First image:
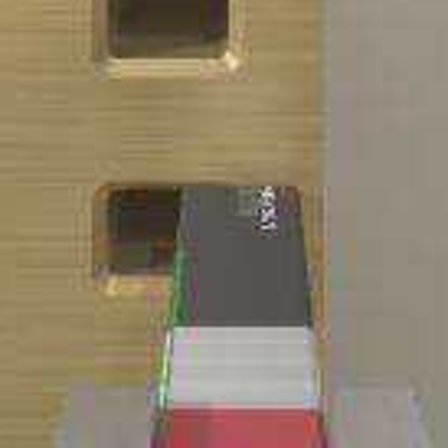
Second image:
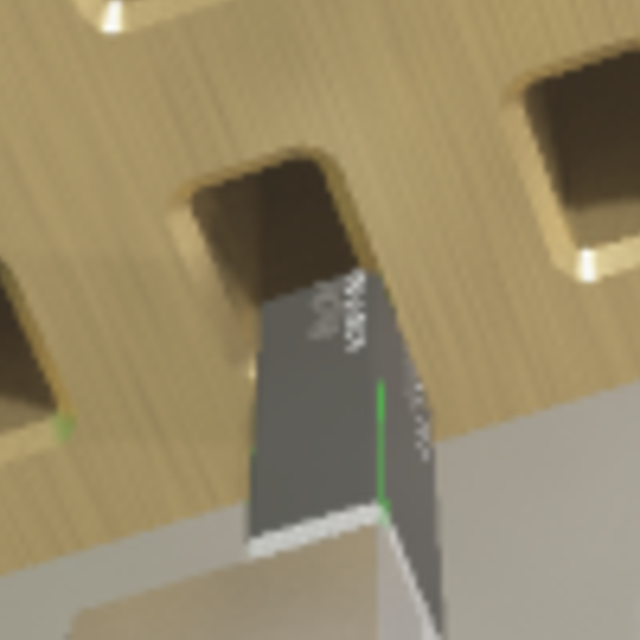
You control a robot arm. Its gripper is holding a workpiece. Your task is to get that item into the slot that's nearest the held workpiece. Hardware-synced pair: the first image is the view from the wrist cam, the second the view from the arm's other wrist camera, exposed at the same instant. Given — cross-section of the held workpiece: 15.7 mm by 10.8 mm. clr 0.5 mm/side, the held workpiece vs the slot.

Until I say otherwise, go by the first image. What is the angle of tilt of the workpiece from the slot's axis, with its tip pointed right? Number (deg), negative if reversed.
0
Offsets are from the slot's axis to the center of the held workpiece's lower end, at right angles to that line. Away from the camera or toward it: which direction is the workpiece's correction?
Away from the camera.
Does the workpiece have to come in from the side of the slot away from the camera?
No
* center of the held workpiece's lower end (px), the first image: (240, 225)
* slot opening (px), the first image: (167, 238)
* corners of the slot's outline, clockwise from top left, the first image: (104, 194), (229, 194), (229, 282), (104, 282)
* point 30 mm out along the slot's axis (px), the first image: (151, 359)
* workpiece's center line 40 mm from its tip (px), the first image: (240, 397)
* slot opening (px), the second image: (282, 265)
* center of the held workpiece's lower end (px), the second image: (346, 360)
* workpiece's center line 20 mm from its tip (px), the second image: (346, 485)
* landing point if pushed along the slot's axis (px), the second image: (346, 353)
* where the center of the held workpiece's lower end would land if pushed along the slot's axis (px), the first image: (240, 221)
